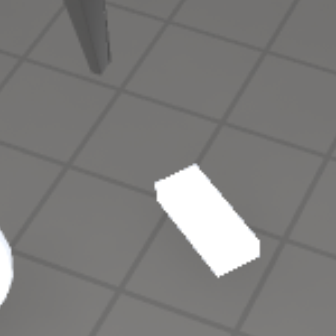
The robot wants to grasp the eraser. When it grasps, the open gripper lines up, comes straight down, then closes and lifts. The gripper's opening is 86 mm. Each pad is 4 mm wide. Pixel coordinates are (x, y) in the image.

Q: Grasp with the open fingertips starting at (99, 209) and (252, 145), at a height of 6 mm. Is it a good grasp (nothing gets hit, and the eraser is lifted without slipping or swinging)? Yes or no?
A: No
